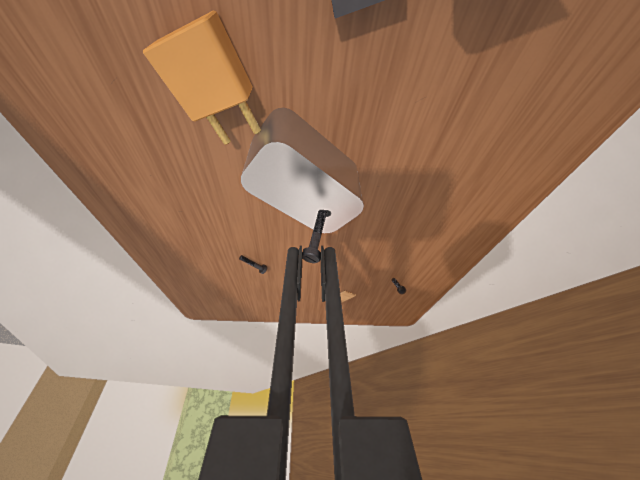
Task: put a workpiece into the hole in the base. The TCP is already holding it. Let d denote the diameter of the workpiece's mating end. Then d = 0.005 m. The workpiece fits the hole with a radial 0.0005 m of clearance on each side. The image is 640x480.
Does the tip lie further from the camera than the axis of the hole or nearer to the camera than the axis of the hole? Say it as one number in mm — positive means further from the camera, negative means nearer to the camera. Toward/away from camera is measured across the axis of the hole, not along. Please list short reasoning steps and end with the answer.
Tip at [322, 212], hole at [326, 213]
Gap along the axis ≈ 7.2 mm
Pushed straight in, it lands at [322, 202]
Its miss has a component of 10.8 px nearer to the camera
Scale that way ≈ 1.26 px/mm
Offset = 10.8 / 1.26 = 8.6 mm
Answer: -8.6
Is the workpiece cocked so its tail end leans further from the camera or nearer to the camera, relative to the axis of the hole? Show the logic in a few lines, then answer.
If it were straight, the workpiece would be seen about 45° from end-on
It's seen about 51° from end-on
Its tail end leans 51 - 45 = 6° further from the camera, so its tip points nearer to the camera
Answer: further
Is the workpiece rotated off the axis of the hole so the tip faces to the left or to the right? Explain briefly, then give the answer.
Tip at [322, 212]
20 mm back along its center line: [314, 242]
If it were straight, that would be at [323, 240]
The difference has a component of 8.6 px to the left
At about 2.01 px/mm, that's 8.6 / 2.01 = 4.3 mm
Its tail end leans asin(4.3 / 20) = 12° that way, so its tip points to the right
Answer: right
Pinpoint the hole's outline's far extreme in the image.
[326, 217]
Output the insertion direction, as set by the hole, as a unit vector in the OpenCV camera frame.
[0.01, -0.78, 0.62]
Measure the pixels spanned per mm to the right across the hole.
1.7
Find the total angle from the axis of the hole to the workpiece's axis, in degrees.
13
